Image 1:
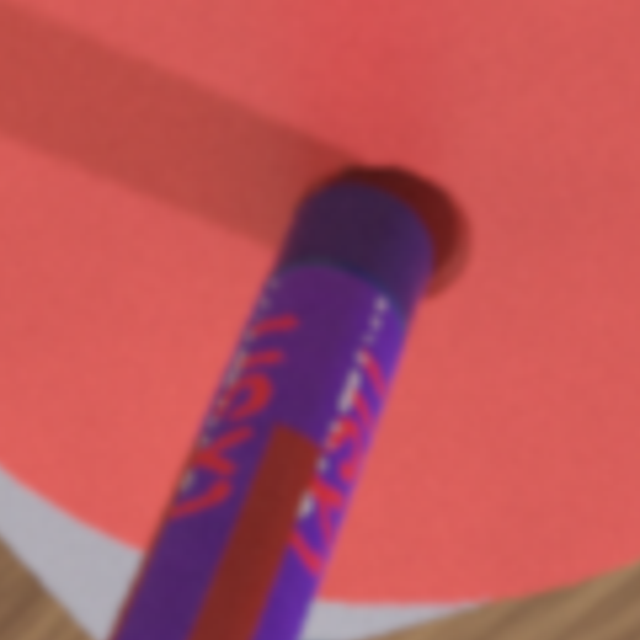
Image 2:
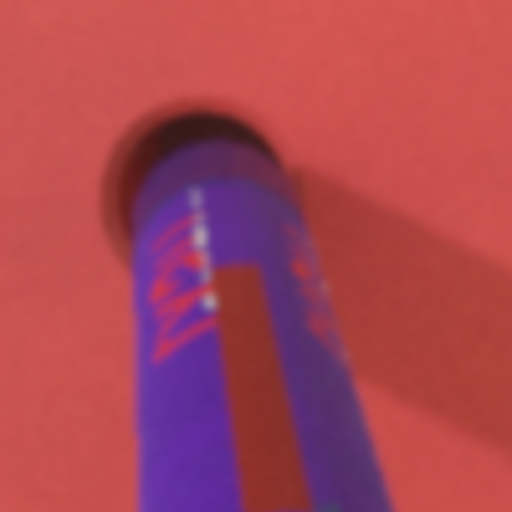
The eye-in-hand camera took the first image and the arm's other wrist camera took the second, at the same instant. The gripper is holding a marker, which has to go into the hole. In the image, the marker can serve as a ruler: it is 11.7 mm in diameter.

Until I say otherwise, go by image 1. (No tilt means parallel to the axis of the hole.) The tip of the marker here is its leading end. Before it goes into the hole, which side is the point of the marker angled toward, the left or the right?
It's angled toward the right.
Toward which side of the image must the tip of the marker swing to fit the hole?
Left
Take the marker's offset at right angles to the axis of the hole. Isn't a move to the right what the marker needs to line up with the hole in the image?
Yes
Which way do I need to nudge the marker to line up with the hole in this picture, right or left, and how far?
Right, 1.4 mm
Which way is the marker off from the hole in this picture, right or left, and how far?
Left, 1.4 mm
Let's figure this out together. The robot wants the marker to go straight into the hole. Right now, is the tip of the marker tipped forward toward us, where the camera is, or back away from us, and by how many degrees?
Back away from us, 5 degrees.
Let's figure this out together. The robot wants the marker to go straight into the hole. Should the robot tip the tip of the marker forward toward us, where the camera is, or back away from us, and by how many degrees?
Forward toward us, 5 degrees.
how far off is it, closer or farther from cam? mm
closer, 1.0 mm
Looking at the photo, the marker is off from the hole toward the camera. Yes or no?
Yes
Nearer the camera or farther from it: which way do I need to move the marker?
Farther from it.
